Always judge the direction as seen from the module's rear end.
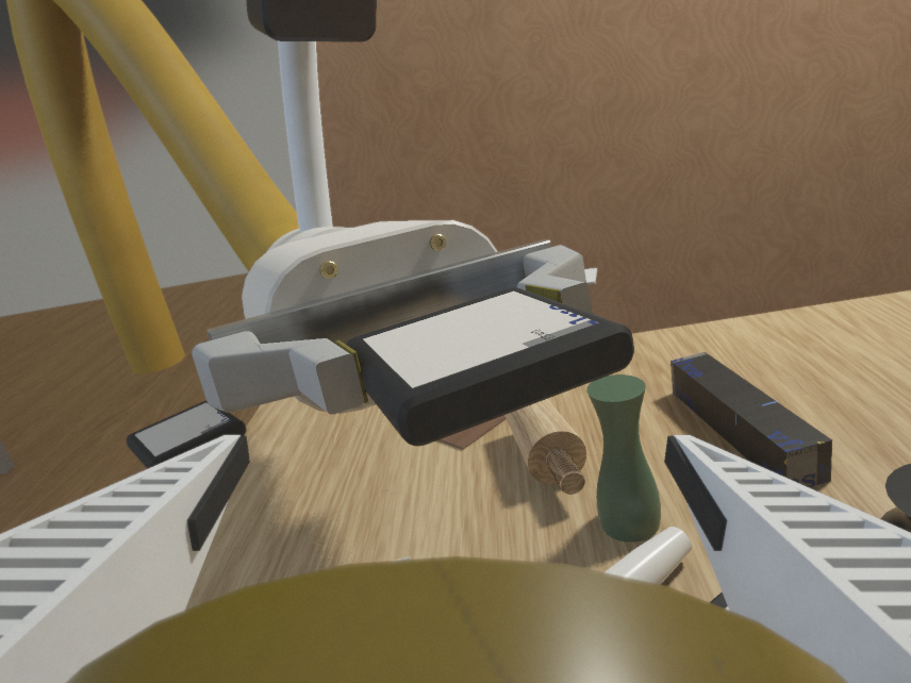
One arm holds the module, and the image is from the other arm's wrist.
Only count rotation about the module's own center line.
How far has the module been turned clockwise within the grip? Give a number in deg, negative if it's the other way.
2
